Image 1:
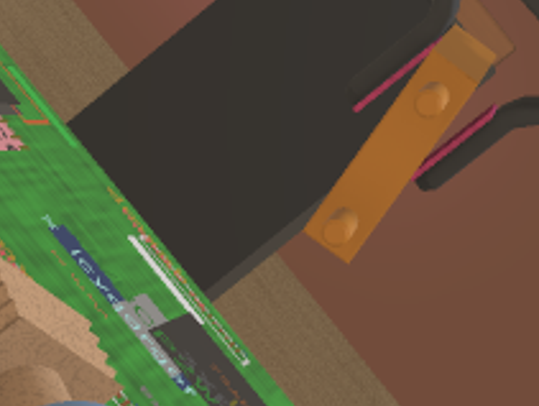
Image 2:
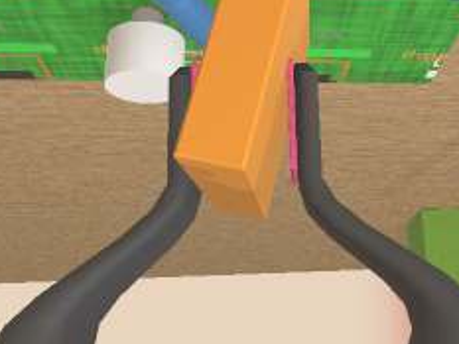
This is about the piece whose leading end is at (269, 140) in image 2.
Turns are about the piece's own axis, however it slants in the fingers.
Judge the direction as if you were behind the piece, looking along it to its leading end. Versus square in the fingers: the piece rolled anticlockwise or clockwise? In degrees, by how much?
15 degrees clockwise
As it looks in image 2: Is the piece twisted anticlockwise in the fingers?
No
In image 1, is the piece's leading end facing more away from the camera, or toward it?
Toward
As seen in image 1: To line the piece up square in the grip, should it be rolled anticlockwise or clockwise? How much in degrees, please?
15 degrees clockwise
